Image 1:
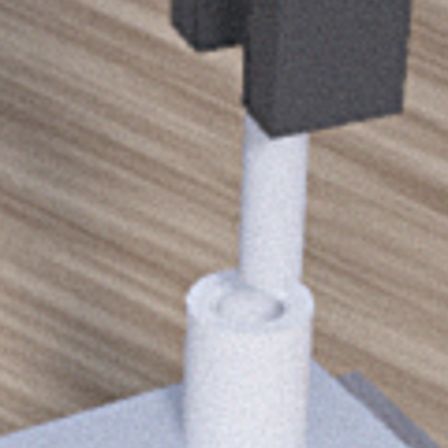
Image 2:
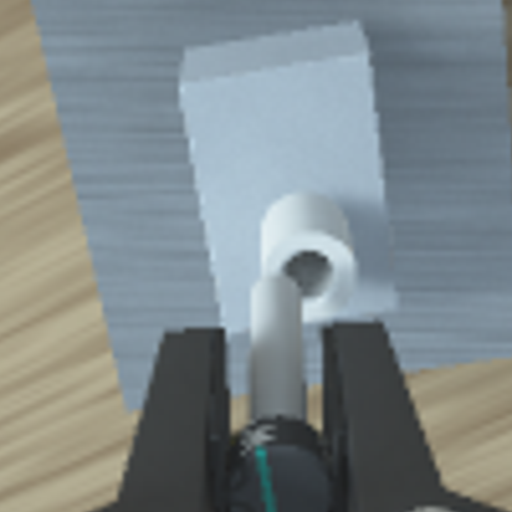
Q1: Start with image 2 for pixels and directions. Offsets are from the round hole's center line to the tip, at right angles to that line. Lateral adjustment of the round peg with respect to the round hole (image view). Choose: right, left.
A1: Right

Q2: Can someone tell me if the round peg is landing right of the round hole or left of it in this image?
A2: It's landing left of it.

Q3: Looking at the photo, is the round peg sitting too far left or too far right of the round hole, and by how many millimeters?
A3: Too far left, 4.4 mm
